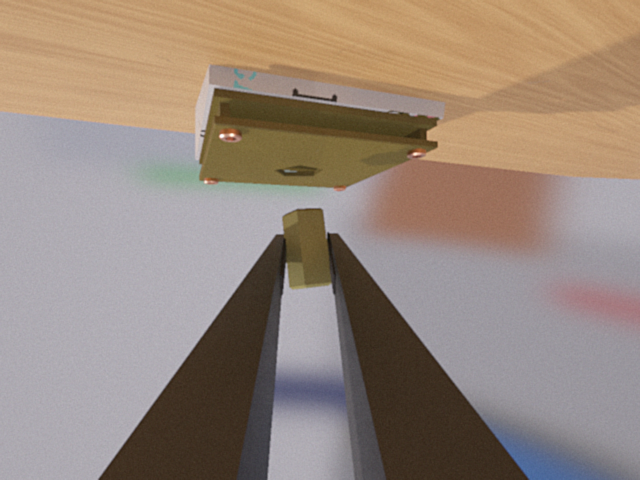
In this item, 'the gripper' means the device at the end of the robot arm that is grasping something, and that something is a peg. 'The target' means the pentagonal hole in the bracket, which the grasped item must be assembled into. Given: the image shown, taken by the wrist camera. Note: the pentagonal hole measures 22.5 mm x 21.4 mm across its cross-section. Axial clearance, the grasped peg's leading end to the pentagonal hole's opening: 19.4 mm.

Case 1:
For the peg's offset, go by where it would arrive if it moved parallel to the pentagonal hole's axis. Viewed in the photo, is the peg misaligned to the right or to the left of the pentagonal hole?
Right
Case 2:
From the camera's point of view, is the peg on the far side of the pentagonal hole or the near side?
The near side
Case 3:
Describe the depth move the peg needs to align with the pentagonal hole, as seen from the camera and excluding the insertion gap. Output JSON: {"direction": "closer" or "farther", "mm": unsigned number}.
{"direction": "farther", "mm": 6.2}
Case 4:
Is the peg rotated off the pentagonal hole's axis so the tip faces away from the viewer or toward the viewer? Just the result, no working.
Away
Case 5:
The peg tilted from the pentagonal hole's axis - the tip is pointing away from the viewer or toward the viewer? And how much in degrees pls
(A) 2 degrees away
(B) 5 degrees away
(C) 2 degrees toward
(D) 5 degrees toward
B
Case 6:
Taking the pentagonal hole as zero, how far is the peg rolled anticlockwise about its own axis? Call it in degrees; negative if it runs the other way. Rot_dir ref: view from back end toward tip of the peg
20
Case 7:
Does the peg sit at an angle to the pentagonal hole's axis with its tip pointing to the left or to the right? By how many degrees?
Left, 5 degrees
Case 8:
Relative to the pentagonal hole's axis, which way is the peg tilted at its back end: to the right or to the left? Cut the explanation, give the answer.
Right
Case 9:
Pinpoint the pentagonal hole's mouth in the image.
(299, 172)
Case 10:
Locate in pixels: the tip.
(304, 212)
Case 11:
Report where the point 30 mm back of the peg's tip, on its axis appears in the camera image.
(311, 279)
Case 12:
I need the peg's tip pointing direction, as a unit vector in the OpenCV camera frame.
[-0.11, -0.99, 0.13]
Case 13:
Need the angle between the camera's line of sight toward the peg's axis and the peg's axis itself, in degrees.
78 degrees
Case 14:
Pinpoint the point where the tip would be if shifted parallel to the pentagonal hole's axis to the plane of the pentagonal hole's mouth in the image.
(303, 168)
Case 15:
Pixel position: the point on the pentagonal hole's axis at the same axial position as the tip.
(300, 213)
